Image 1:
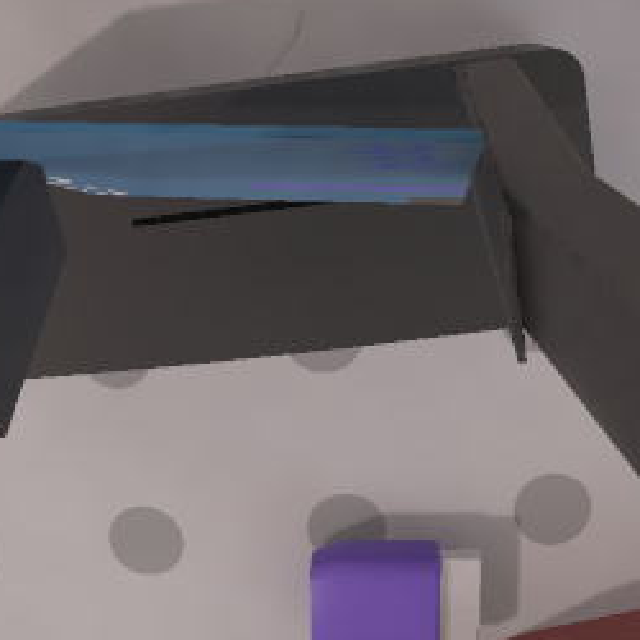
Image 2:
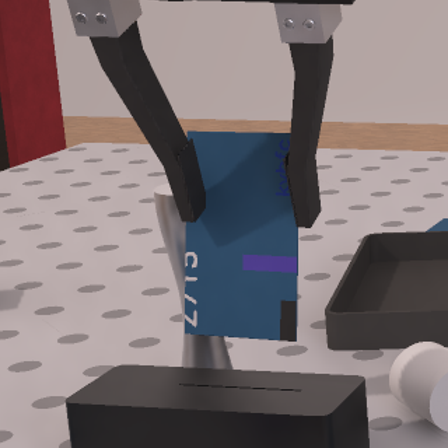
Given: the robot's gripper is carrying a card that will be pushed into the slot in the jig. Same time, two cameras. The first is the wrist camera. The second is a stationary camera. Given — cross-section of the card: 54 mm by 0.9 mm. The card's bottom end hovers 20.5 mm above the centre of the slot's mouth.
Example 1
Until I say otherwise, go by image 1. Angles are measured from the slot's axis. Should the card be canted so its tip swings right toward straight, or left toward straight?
Left

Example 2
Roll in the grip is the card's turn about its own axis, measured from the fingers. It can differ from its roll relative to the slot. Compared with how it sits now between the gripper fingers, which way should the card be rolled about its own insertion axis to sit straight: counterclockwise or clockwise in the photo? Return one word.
counterclockwise

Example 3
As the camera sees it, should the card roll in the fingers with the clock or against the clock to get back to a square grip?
against the clock

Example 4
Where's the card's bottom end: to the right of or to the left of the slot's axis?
Left

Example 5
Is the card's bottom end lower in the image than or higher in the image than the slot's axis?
Higher

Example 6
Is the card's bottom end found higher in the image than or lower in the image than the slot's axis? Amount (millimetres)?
Higher, 4 mm

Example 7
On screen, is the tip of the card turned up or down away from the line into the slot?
down

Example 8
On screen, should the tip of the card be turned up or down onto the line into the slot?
up

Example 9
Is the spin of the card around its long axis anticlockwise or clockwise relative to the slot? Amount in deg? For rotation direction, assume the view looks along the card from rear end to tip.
Clockwise, 8.5°

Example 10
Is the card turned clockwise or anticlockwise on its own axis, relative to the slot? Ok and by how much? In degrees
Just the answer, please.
Clockwise, 8.5°

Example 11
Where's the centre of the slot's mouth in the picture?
(293, 203)

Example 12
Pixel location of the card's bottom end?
(275, 197)

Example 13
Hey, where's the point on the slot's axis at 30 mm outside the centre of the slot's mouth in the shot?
(273, 238)

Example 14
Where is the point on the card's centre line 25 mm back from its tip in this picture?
(248, 185)

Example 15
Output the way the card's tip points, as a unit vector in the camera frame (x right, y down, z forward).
[0.09, 0.12, 0.99]

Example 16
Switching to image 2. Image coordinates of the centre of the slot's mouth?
(239, 387)

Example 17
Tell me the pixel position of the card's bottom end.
(240, 337)

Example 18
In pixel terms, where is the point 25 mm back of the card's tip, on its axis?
(240, 278)

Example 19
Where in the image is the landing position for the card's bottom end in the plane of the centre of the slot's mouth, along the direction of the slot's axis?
(244, 383)

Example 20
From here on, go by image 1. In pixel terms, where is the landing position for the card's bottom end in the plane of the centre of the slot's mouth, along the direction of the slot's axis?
(289, 177)

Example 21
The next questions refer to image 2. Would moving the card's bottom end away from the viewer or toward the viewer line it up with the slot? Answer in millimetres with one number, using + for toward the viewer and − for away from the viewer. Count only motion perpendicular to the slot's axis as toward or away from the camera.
4

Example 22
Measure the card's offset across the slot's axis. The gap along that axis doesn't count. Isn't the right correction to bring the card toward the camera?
Yes

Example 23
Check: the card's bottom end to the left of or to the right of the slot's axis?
Right

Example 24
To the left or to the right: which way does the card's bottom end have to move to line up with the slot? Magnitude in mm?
Left, 2 mm

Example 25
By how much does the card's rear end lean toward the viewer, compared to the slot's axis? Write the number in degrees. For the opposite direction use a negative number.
-10.9

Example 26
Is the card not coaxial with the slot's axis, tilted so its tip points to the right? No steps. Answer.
No

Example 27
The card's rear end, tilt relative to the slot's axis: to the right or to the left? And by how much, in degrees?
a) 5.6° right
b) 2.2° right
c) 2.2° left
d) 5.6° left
a
